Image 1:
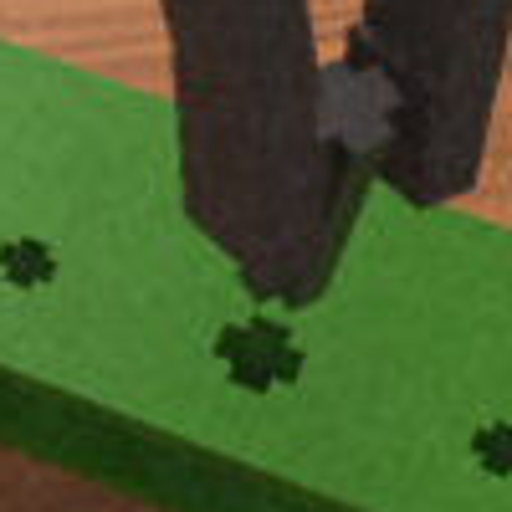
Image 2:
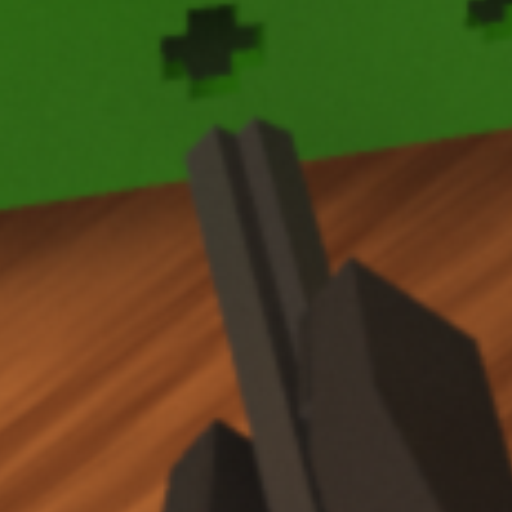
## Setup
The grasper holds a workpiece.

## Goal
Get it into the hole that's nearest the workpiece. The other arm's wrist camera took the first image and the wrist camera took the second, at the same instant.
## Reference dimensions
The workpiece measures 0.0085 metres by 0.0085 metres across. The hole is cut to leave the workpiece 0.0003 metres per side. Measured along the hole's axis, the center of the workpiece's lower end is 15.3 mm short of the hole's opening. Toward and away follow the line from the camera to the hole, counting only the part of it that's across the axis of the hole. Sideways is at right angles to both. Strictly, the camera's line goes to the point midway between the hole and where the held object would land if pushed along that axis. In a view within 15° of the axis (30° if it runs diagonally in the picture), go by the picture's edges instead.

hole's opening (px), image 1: (259, 354)
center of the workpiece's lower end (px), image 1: (283, 271)
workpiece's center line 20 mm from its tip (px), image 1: (315, 188)
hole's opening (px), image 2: (213, 52)
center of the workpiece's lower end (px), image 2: (239, 157)
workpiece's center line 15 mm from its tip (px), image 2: (277, 300)
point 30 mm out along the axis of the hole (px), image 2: (306, 263)
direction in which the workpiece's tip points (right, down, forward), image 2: [-0.22, -0.79, 0.58]
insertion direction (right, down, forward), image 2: [-0.27, -0.64, 0.72]
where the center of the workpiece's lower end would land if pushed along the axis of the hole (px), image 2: (196, 55)
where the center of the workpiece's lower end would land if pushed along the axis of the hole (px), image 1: (245, 349)
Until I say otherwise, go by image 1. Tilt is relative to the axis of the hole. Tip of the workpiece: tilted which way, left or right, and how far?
2.0° to the right
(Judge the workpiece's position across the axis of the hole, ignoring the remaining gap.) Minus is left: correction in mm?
2 mm
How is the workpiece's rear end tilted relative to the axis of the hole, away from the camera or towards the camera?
towards
